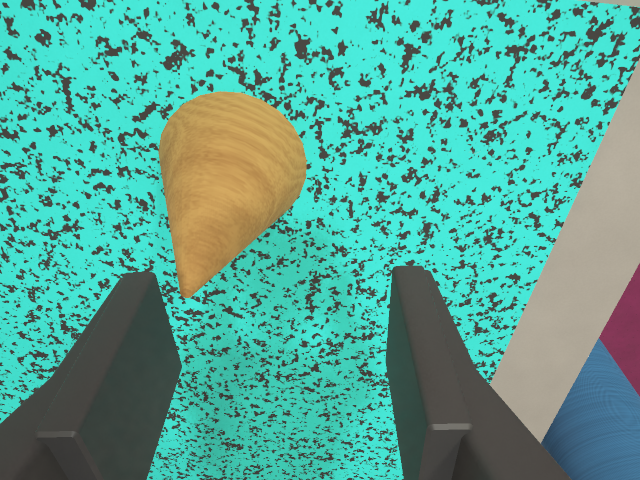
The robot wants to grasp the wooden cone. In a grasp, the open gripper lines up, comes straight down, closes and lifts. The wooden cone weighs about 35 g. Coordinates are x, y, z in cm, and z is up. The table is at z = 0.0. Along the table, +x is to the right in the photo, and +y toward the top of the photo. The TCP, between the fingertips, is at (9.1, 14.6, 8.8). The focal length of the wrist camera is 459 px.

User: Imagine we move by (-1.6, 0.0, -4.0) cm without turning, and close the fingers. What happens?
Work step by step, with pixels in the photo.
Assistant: Open fingertips: (151, 219) and (311, 215)
Their height above the table: 4.7 cm
Way in: clear.
The fingers overlap it by 2.5 cm from their tips.
Width at the pads: 2.0 cm
Once gripped, the pads press on it about 20° from head-on.
Weight: about 35 g
Center of mass: (224, 189), 0.2 cm horizontally from the middle of where it's gripped
The pads can hold that.
Answer: It's held firmly, and lifts cleanly.

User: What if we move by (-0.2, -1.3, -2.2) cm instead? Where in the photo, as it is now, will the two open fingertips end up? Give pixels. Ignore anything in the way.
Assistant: (193, 301) and (364, 297)

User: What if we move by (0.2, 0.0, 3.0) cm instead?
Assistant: (127, 468) and (426, 462)

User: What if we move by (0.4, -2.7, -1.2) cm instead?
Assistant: (216, 365) and (388, 362)

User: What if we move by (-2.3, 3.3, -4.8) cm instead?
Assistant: (106, 88) and (282, 83)

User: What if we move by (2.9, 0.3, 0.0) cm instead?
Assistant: (314, 309) and (538, 304)

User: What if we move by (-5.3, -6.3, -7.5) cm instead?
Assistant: (118, 306) and (224, 303)

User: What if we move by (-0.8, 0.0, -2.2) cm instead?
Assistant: (164, 257) and (345, 253)

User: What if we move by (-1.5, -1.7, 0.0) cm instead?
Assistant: (117, 378) and (315, 374)
